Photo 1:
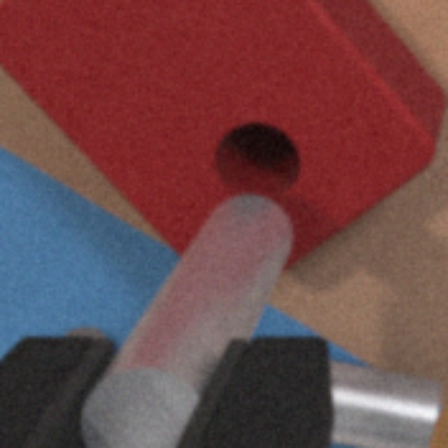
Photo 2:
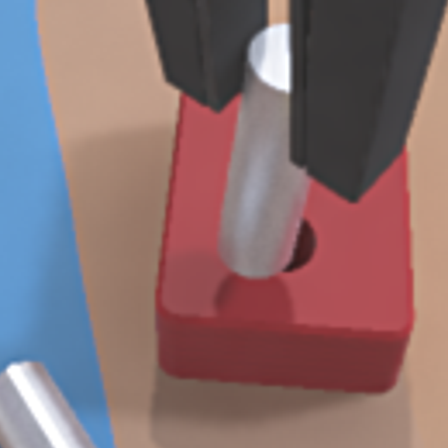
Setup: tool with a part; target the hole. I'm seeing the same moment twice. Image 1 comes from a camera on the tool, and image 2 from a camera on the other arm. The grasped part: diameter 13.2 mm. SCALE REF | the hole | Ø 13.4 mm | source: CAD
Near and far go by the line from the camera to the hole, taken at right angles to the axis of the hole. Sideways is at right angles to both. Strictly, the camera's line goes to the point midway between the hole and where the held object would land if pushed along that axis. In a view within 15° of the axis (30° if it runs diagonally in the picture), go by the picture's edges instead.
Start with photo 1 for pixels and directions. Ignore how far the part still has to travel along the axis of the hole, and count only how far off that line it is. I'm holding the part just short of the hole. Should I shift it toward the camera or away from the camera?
I should shift it toward the camera.
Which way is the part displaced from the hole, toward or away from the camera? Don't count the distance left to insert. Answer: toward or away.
away
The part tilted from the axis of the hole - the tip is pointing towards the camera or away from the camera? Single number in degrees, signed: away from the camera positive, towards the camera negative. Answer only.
5
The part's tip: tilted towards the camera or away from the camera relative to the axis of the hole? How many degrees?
away, 5 deg
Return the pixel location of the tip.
(248, 236)
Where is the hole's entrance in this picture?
(257, 162)
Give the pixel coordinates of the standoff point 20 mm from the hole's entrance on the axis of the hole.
(219, 223)
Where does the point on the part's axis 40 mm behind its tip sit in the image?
(166, 384)
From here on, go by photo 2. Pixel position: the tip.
(254, 244)
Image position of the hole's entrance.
(279, 240)
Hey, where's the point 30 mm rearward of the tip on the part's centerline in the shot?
(278, 134)
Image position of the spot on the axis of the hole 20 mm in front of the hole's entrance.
(286, 175)
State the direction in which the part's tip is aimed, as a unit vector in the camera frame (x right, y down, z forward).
[-0.09, 0.69, 0.72]
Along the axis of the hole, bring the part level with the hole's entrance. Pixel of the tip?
(252, 271)
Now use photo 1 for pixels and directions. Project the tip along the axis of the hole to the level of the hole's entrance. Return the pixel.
(263, 209)
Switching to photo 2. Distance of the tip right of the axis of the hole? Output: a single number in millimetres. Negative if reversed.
-4
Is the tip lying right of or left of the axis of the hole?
left
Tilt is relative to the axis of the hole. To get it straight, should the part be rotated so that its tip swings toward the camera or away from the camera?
Away from the camera
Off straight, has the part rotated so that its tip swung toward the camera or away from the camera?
Toward the camera
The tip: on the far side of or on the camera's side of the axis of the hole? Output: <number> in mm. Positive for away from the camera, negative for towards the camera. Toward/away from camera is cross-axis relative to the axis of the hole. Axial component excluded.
-7
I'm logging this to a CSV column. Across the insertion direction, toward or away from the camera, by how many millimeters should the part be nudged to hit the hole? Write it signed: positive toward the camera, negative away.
-7
